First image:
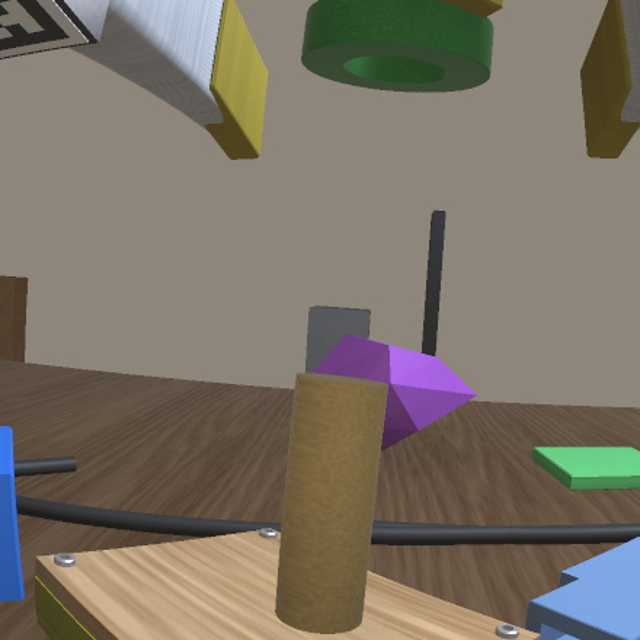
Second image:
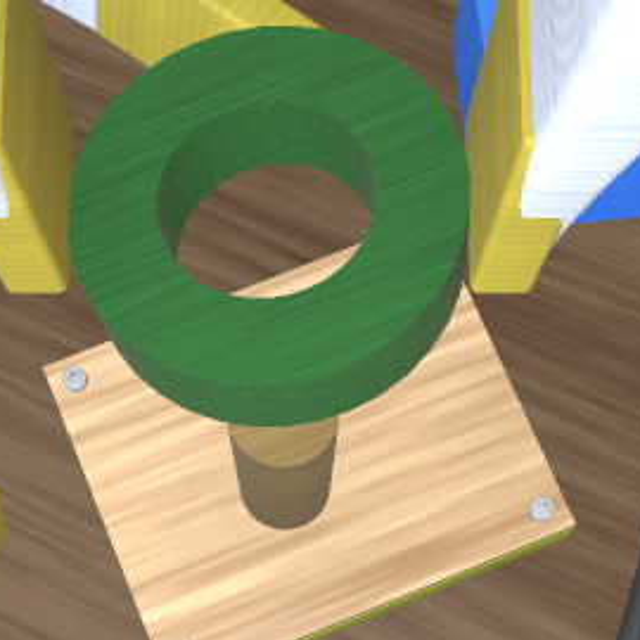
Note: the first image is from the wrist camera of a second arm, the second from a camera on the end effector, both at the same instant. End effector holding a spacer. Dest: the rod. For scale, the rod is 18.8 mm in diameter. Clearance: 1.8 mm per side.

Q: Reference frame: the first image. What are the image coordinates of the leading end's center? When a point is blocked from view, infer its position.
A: (395, 70)

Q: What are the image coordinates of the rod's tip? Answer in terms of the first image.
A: (342, 379)

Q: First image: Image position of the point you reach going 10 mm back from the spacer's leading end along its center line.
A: (399, 27)

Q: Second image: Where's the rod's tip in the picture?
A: (282, 411)

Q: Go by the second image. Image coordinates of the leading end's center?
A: (277, 253)

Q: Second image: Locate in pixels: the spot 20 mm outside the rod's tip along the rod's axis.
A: (281, 371)

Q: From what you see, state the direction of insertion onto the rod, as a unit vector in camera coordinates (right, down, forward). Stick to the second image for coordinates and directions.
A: [0.00, 0.17, 0.99]

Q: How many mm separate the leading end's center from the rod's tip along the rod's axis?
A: 67 mm

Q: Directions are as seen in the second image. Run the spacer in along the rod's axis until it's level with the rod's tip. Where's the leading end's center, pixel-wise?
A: (283, 426)

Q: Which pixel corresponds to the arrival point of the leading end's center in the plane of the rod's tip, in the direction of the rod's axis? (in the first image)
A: (354, 380)

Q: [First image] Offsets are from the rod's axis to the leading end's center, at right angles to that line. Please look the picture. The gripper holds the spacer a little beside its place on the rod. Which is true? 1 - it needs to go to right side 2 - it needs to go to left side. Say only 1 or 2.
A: 2

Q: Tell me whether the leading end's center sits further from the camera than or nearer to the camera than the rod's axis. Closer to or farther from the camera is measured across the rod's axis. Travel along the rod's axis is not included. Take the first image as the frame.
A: Further

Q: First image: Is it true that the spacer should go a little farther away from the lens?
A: No

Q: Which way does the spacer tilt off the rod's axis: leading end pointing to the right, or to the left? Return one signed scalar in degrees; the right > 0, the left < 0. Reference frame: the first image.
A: 3

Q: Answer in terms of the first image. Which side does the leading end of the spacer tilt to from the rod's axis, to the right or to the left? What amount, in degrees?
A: Right, 3°

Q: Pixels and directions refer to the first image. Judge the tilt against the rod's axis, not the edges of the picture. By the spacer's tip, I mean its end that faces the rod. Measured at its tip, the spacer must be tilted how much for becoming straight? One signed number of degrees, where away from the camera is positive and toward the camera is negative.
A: -8°

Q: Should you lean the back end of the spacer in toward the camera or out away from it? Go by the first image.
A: away
